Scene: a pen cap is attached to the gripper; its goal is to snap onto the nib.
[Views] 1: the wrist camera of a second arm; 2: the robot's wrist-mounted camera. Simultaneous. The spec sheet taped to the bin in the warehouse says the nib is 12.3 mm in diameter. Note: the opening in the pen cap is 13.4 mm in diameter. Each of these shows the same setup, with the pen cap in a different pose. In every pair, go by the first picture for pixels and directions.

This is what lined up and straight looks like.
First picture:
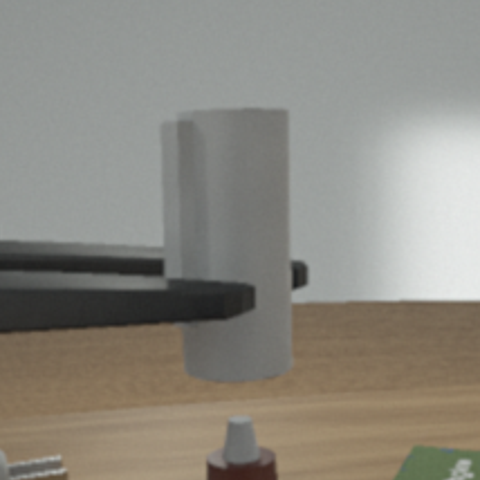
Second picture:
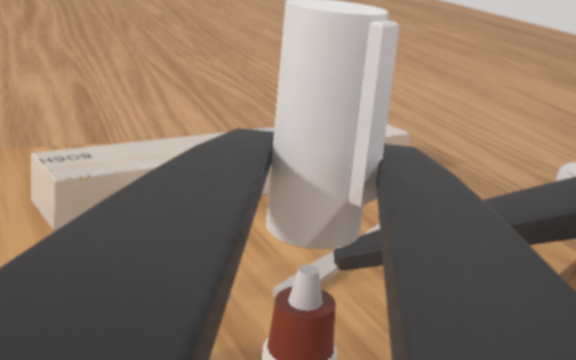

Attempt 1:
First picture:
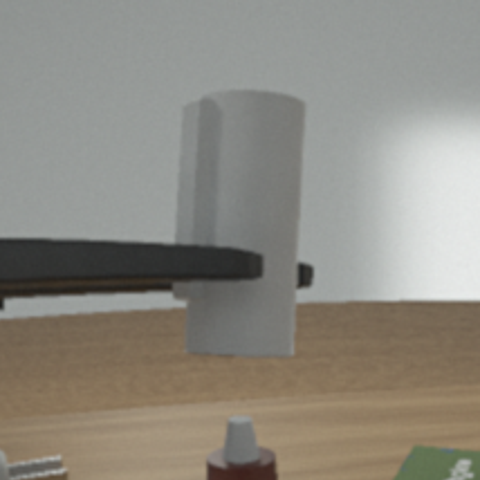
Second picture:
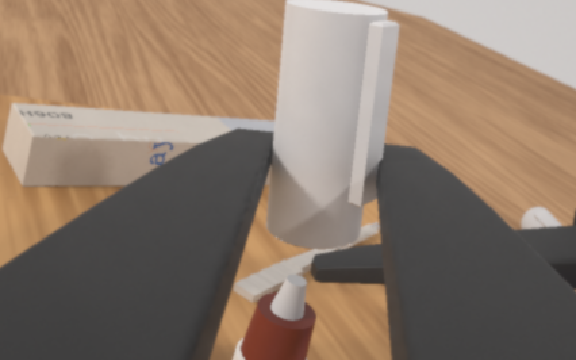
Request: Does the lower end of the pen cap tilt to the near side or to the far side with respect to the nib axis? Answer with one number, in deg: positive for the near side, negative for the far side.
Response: 10

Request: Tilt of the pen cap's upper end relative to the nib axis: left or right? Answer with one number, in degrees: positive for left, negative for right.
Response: -4

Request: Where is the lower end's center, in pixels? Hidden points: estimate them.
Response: (238, 354)

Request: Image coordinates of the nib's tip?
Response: (239, 419)

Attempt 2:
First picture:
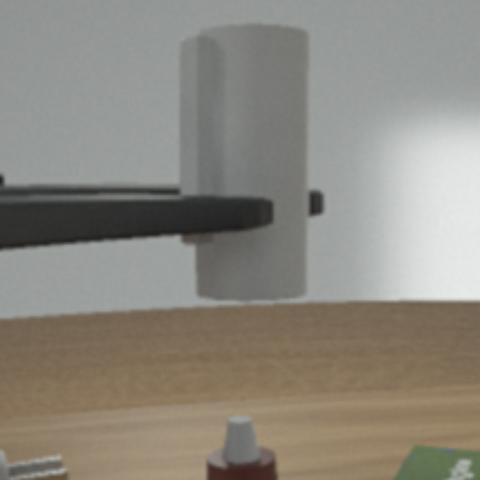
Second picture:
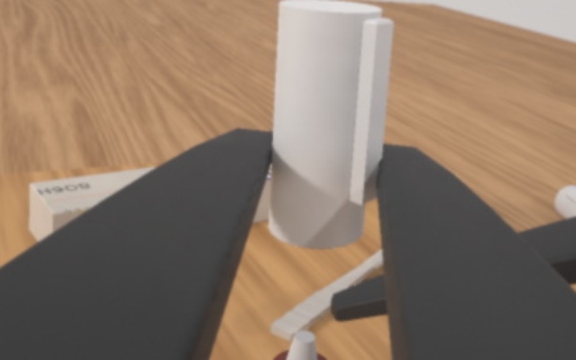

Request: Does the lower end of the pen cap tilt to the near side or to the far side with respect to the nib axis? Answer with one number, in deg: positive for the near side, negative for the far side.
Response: 2

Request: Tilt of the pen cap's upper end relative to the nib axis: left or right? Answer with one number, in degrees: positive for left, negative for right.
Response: -1

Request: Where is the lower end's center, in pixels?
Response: (251, 294)

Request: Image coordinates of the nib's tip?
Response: (239, 419)
